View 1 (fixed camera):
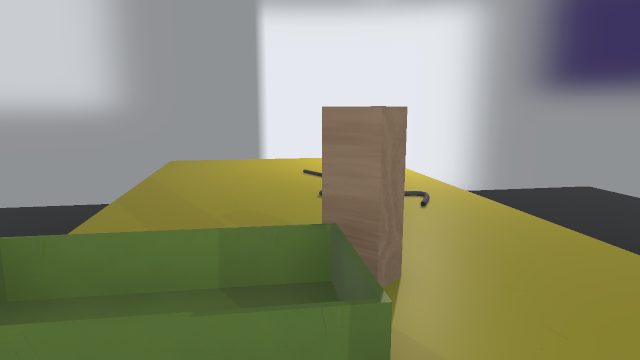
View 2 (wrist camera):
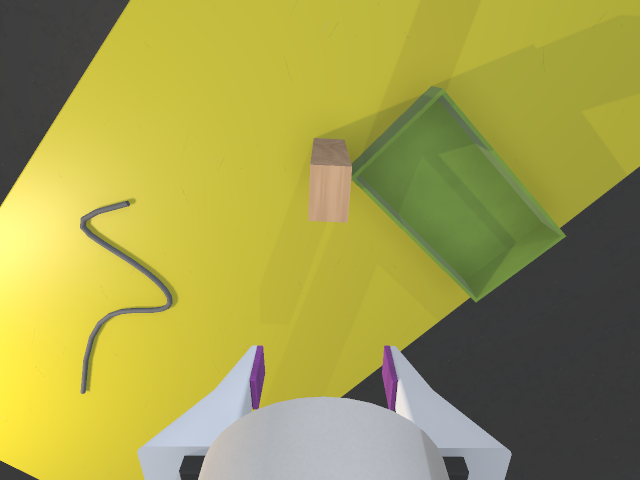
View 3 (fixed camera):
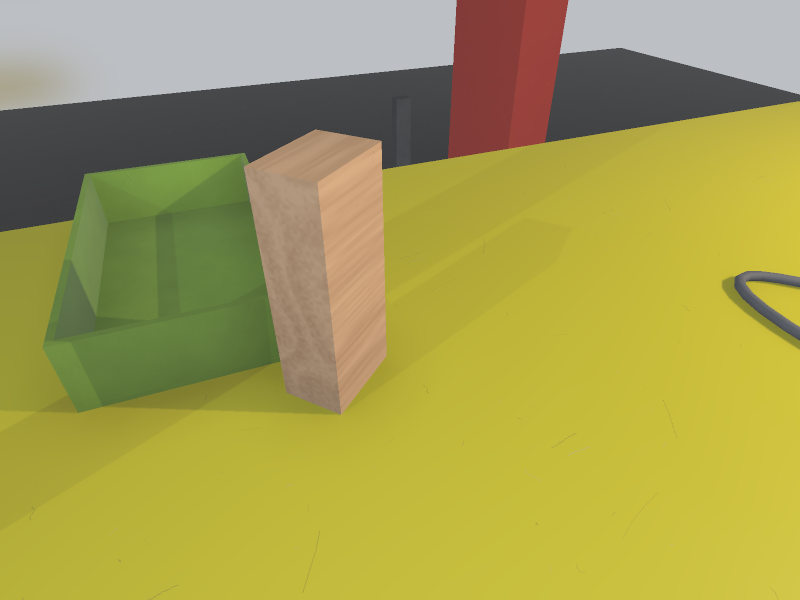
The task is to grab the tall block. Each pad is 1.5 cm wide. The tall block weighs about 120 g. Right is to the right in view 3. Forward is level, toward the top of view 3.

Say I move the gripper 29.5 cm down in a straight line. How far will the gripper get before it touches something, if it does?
About 22.9 cm
